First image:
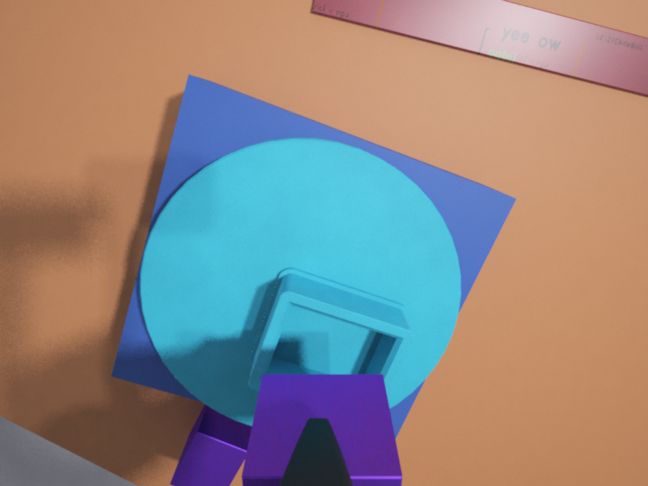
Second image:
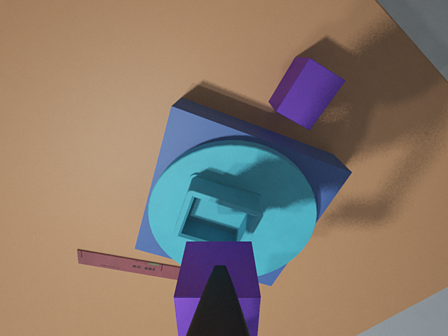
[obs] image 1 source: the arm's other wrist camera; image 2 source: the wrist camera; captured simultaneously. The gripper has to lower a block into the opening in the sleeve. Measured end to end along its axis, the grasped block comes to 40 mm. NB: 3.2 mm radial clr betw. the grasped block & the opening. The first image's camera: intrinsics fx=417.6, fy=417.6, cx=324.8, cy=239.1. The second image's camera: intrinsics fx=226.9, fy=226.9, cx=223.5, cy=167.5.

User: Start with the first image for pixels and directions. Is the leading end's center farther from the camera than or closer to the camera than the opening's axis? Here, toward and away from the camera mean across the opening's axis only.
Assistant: Closer
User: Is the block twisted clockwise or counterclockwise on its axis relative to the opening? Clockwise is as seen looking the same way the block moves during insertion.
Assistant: Counterclockwise
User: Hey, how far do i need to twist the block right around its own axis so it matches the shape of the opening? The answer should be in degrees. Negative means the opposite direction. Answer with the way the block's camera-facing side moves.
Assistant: 20
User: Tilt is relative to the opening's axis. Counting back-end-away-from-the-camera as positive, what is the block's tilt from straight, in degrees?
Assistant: 5 degrees
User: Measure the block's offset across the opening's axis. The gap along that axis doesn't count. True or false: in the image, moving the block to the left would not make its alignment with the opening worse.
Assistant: False
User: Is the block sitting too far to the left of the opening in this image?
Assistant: Yes
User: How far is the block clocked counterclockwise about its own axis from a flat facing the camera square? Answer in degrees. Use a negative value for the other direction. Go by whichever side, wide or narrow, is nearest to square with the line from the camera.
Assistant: 0
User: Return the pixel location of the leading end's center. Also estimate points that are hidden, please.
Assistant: (322, 408)
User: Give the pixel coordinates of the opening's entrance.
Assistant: (329, 361)
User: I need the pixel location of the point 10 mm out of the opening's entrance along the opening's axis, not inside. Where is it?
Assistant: (330, 374)
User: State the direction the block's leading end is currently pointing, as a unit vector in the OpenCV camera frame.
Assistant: [0.00, -0.37, 0.93]
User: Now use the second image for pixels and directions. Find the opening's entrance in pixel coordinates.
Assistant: (216, 226)
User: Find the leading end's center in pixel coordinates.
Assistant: (219, 260)
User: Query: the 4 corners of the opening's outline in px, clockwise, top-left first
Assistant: (194, 198), (254, 217), (235, 250), (180, 234)
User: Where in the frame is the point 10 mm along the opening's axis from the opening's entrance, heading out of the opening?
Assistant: (215, 235)
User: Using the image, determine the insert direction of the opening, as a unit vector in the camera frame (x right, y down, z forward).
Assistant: [0.03, -0.45, 0.89]
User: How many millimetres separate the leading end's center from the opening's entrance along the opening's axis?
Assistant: 31.6 mm
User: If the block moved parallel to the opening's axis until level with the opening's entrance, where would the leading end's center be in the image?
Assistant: (220, 227)
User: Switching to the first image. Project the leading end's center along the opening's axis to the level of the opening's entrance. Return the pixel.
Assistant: (321, 359)
